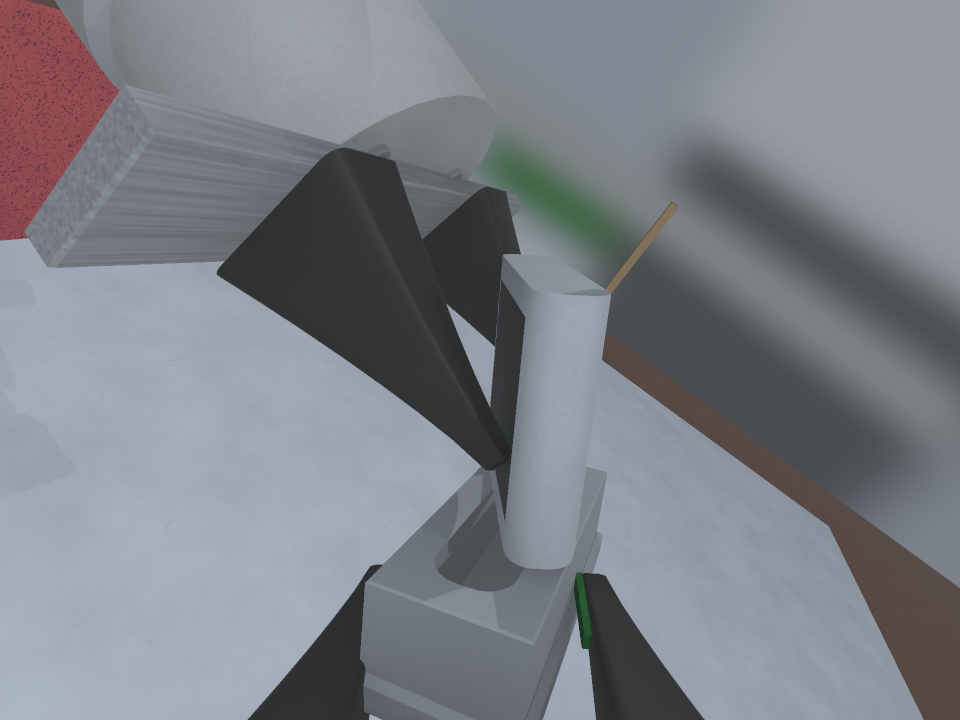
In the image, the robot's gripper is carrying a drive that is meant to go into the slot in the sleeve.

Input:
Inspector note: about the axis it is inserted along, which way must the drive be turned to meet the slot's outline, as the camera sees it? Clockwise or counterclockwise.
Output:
clockwise

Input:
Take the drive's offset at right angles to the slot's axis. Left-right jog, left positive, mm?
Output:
1.3 mm

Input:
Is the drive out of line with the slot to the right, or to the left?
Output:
right

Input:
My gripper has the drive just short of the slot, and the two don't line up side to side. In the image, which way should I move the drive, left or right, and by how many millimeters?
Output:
Left, 1.3 mm

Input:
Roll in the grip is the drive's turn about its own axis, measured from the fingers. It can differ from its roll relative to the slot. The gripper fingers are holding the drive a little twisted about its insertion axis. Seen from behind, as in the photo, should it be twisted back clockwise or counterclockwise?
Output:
Clockwise

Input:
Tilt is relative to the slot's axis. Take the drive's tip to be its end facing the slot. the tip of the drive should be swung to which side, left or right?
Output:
left

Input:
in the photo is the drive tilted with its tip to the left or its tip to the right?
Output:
right

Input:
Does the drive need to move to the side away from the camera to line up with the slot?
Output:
No

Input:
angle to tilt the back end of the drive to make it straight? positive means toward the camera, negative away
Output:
-3°

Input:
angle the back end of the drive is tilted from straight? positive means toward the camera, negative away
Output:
+3°
